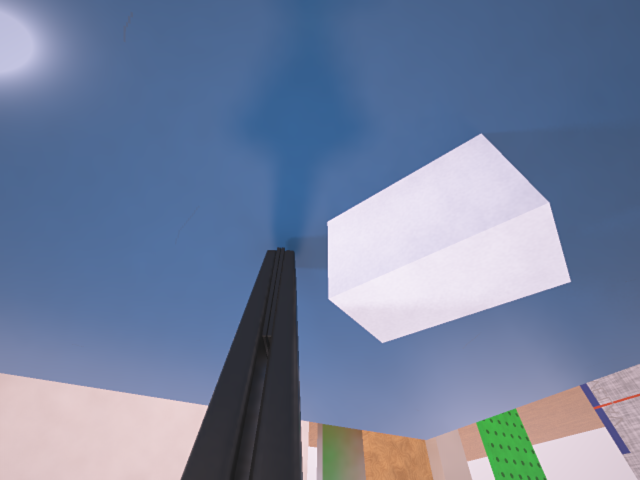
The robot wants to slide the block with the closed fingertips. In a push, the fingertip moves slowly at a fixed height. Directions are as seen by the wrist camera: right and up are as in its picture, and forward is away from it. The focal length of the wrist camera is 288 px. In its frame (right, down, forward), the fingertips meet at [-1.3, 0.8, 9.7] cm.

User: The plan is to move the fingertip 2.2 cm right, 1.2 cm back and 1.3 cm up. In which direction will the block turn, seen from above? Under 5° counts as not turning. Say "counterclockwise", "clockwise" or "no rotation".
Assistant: clockwise

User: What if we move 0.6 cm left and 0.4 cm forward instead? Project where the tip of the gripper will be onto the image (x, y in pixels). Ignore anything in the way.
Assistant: [266, 261]
